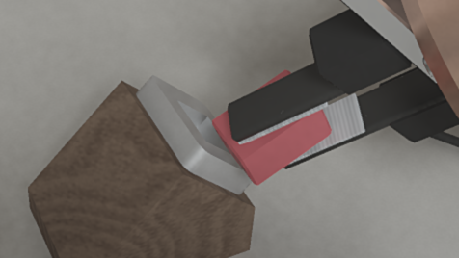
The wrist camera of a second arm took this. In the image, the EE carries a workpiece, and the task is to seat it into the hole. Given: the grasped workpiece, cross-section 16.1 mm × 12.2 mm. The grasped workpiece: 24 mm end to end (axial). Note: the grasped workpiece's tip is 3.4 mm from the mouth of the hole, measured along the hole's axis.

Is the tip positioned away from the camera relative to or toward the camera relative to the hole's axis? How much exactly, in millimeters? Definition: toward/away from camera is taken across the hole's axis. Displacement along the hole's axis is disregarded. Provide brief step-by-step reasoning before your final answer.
Tip at (232, 154), hole at (207, 128)
Gap along the axis ≈ 3.4 mm
Pushed straight in, it lands at (224, 163)
Its miss has a component of 14.1 px toward the camera
Scale that way ≈ 0.9 px/mm
Offset = 14.1 / 0.9 = 15.7 mm
Answer: 15.7 mm toward
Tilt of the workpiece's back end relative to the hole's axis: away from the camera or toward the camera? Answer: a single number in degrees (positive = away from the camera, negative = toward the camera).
16
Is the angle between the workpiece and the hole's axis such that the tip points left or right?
Left
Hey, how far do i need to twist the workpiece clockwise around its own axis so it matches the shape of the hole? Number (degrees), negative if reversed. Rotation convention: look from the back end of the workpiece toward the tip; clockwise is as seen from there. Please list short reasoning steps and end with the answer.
Across its tip, its midline runs from (219, 136) to (247, 173)
Matched to the hole, that would run from (219, 136) to (247, 173)
So it's rolled about 0°
Answer: 0
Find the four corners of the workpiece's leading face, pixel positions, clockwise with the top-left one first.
(212, 124), (240, 161), (253, 184), (226, 147)
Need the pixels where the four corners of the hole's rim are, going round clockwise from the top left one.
(176, 99), (207, 116), (238, 157), (206, 141)
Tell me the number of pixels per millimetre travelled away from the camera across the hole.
0.8
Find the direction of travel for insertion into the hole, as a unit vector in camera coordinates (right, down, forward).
[-0.65, 0.73, 0.19]
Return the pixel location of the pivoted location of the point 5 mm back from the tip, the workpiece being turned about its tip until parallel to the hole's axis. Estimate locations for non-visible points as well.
(245, 140)
